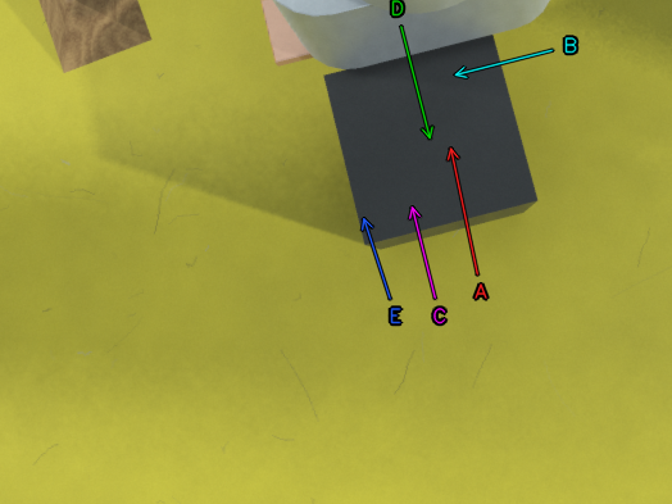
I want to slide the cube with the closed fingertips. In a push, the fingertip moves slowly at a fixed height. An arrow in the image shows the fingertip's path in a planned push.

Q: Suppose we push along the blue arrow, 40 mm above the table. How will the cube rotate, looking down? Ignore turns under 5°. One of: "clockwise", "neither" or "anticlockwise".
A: clockwise
